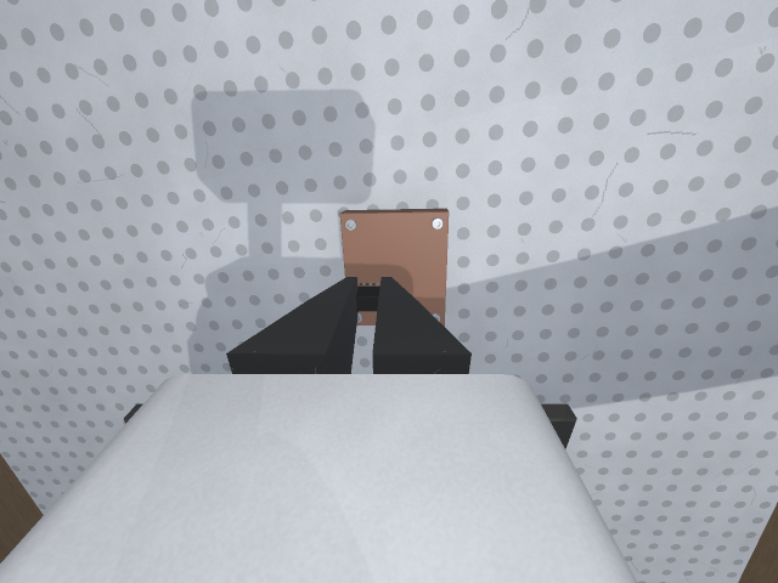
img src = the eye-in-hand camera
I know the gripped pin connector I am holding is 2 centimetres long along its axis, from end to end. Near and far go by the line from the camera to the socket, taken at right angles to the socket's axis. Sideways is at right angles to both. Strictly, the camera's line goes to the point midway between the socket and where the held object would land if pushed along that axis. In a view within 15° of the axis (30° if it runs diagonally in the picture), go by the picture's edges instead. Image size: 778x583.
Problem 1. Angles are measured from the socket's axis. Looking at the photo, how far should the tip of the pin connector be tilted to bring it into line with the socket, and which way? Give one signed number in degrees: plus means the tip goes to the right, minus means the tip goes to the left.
6°
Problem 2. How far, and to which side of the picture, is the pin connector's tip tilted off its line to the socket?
6° to the left
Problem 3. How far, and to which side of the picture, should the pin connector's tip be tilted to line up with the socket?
6° to the right
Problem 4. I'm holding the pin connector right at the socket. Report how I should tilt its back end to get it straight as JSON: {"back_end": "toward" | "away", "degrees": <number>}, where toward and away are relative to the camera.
{"back_end": "toward", "degrees": 4}
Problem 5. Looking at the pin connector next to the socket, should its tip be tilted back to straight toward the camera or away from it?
Its tip should be tilted back away from the camera.
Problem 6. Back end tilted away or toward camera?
away
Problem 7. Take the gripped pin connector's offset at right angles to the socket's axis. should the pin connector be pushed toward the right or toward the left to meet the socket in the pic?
toward the left
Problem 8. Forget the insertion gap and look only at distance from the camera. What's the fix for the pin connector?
Move it away from the camera.
